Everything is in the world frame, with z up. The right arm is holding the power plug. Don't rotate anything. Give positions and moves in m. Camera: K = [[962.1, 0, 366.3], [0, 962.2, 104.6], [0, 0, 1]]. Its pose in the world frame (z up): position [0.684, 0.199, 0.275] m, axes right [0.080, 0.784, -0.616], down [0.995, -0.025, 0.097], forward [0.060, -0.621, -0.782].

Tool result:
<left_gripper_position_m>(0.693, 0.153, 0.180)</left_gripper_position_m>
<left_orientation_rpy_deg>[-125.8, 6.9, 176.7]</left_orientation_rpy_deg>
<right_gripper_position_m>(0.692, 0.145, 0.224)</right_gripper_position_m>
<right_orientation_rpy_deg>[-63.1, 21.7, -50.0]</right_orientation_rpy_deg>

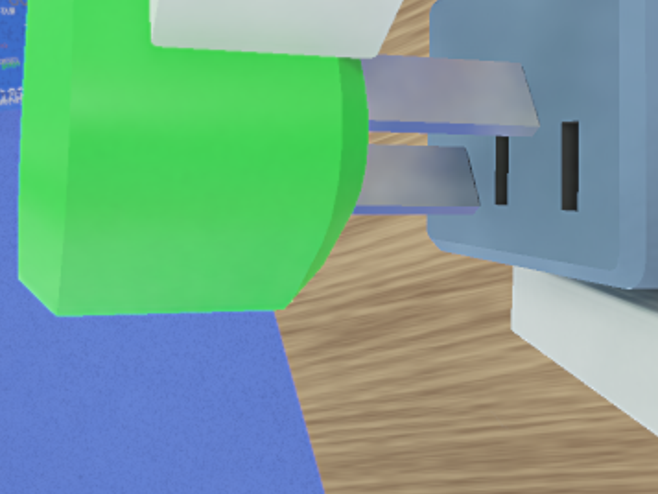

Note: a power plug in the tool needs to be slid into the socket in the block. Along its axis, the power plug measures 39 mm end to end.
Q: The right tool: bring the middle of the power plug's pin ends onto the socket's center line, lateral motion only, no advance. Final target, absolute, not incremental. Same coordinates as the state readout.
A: (0.694, 0.142, 0.223)

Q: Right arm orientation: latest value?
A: [-63.1, 21.7, -50.0]
